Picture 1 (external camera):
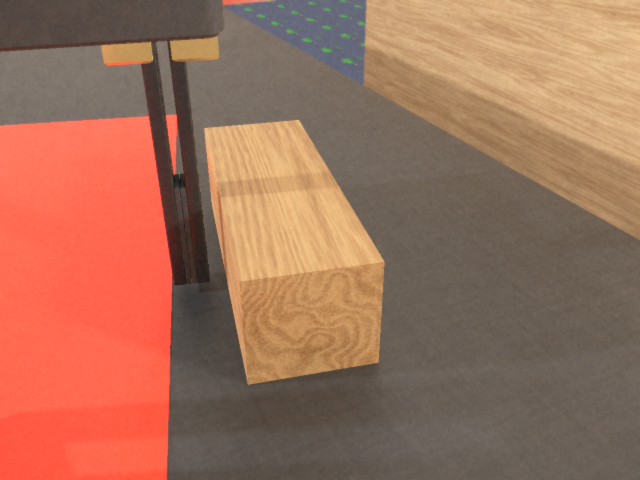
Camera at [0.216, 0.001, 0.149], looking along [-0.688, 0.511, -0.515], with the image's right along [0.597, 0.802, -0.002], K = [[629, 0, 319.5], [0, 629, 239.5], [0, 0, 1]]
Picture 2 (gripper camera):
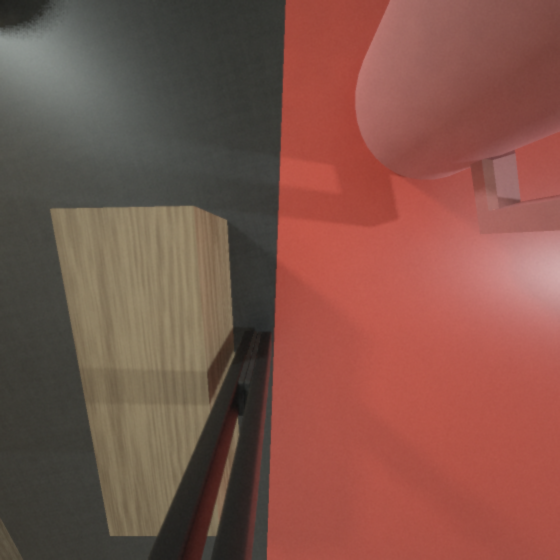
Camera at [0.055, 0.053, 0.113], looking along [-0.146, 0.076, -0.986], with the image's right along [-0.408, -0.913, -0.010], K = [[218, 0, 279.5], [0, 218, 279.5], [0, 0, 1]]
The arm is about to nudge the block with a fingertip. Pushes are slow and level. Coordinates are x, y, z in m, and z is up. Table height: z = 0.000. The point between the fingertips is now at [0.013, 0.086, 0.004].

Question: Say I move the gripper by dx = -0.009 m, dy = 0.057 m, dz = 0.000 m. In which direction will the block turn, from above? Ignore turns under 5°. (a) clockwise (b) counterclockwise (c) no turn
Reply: a

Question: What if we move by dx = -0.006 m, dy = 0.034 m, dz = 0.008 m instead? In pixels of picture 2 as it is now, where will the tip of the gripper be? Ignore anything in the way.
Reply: [202, 385]

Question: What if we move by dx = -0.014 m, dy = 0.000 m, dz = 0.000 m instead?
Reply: [269, 365]
